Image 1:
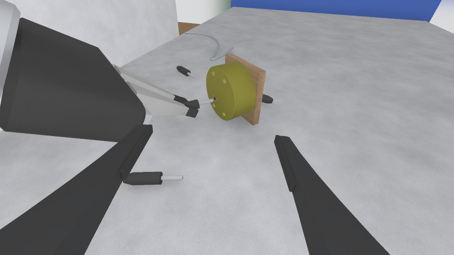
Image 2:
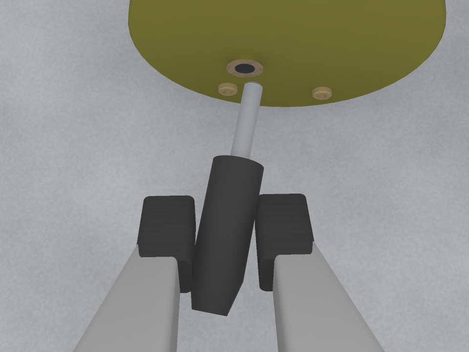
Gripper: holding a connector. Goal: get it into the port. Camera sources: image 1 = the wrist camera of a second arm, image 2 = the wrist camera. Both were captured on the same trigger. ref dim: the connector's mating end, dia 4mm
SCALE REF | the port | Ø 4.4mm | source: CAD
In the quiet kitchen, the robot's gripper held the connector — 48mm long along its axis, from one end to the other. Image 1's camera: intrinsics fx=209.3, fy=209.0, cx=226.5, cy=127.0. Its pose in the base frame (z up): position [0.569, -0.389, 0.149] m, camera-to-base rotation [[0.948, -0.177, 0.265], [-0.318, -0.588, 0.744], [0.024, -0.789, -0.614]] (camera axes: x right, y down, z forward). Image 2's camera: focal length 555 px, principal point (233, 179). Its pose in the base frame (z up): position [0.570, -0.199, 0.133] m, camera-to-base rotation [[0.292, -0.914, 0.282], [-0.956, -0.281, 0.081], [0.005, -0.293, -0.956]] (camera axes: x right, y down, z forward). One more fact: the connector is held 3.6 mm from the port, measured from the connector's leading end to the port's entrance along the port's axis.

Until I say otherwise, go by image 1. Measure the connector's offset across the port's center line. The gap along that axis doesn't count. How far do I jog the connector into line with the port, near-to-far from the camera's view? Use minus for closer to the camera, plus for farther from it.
+1.8 mm
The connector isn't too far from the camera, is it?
No, it isn't.
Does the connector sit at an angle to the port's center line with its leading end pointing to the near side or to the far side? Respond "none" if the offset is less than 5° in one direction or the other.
near side
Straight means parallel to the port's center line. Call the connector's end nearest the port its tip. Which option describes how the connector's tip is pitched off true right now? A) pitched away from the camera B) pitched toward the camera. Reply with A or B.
B
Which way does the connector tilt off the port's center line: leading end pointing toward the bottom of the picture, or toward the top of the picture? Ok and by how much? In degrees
down, 2°
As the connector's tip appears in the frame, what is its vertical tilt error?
Tip tilted down
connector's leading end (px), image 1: (213, 100)
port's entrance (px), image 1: (214, 98)
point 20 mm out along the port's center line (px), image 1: (199, 103)
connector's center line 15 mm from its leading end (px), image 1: (200, 103)
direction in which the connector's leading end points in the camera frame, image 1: [0.91, -0.28, 0.31]
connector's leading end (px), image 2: (254, 84)
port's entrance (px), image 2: (244, 68)
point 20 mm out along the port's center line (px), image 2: (241, 156)
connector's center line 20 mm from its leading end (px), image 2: (236, 173)
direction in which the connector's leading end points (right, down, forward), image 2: [0.19, -0.95, 0.24]
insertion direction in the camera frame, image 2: [0.04, -0.96, 0.29]
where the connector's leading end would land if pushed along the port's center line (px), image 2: (254, 68)
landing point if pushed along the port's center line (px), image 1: (215, 99)
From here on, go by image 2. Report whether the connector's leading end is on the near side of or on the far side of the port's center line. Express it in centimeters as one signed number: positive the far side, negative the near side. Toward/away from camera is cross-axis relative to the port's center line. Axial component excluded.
-0.01
